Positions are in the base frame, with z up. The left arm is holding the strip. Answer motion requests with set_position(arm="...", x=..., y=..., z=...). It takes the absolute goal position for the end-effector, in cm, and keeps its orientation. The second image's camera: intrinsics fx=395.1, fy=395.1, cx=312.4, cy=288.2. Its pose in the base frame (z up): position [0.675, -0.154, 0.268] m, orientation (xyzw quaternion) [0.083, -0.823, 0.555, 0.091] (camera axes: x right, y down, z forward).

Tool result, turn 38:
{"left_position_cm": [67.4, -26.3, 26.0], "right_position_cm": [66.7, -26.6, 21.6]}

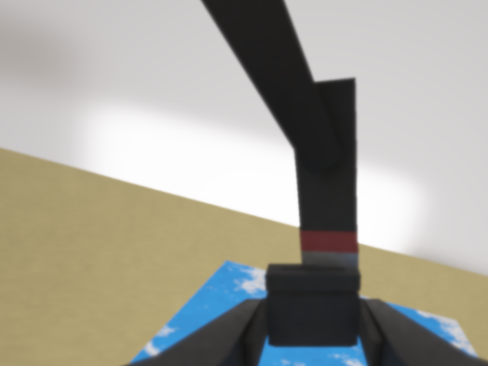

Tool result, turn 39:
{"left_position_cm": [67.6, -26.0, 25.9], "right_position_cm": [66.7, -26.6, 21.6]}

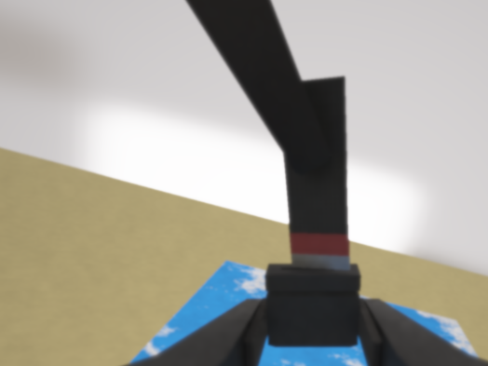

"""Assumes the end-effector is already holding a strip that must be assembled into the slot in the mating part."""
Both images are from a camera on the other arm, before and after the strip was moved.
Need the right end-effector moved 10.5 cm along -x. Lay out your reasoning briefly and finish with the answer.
Now at [66.7, -26.6, 21.6]
Move by [-10.5, 0.0, 0.0]
x: 66.7 - 10.5 = 56.2
y: -26.6 + 0.0 = -26.6
z: 21.6 + 0.0 = 21.6
Answer: set_position(arm="right", x=56.2, y=-26.6, z=21.6)
